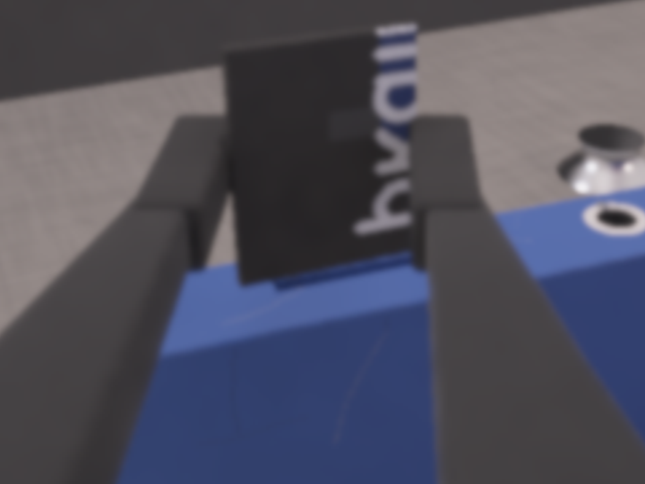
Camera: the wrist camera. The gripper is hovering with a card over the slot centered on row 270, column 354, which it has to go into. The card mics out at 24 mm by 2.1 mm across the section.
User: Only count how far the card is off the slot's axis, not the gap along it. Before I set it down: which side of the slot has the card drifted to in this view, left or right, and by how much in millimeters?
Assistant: Left, 3.8 millimeters
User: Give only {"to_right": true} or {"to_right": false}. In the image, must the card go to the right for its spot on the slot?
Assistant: {"to_right": true}
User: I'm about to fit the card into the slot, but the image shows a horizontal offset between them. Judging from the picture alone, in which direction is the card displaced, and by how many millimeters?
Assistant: Left, 3.8 mm.
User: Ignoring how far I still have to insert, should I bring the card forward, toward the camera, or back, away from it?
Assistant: I should bring it back.
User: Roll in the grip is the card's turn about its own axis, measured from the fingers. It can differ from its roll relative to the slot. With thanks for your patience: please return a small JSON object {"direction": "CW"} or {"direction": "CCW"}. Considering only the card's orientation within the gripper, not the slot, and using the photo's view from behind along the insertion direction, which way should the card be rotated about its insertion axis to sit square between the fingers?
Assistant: {"direction": "CW"}
